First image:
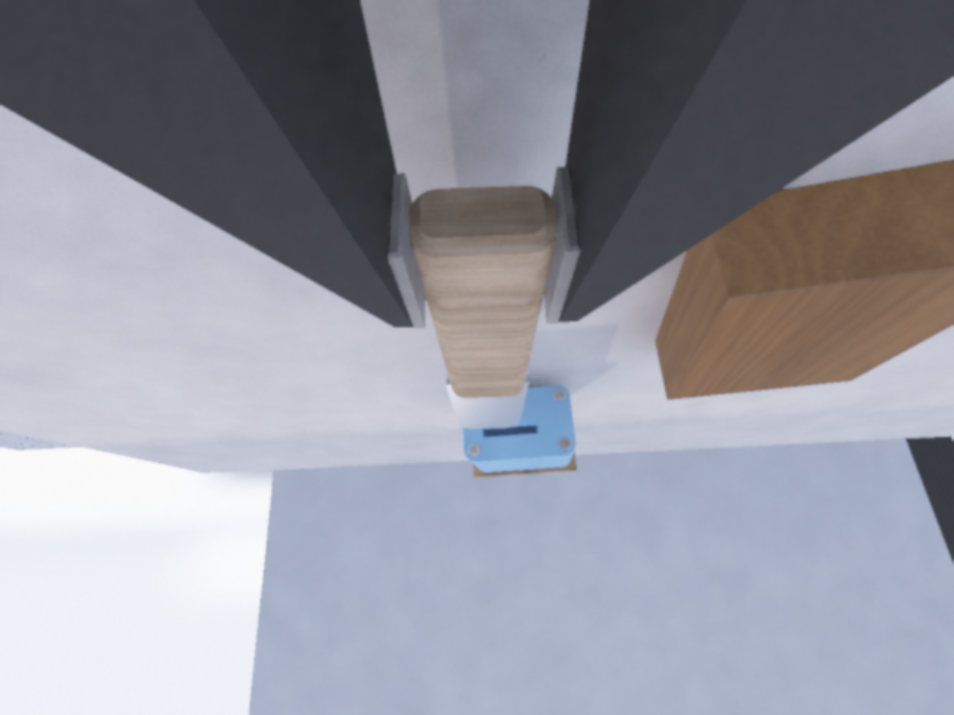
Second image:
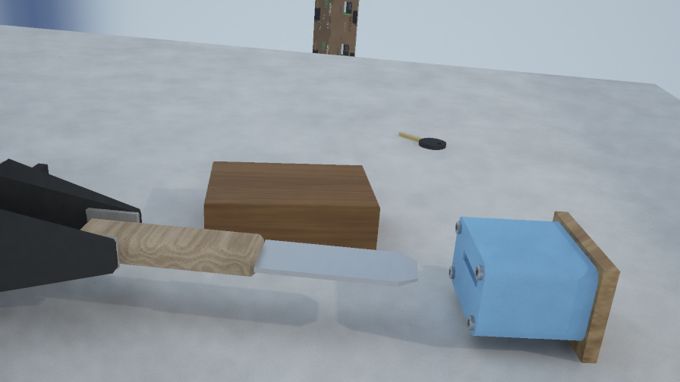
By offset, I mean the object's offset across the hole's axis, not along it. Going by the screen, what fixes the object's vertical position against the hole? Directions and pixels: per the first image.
Bring it higher
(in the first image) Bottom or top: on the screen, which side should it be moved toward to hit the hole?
top
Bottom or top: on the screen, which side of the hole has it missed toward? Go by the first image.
bottom
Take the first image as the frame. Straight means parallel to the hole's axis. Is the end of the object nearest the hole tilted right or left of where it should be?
left
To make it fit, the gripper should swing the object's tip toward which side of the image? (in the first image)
Right
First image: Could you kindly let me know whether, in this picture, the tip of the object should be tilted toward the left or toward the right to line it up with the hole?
The tip should be tilted toward the right.
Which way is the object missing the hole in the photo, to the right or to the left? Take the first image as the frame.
It's missing it to the left.
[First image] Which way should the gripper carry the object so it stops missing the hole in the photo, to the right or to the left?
It should carry it to the right.
